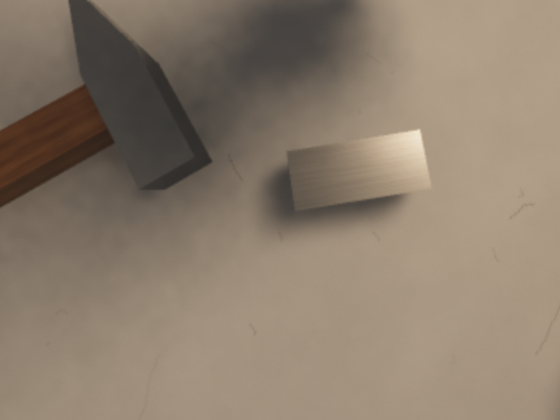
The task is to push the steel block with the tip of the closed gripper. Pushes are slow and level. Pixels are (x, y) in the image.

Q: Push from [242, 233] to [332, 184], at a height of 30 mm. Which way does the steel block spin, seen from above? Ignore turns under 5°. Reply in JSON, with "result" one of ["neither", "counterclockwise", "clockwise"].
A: {"result": "neither"}
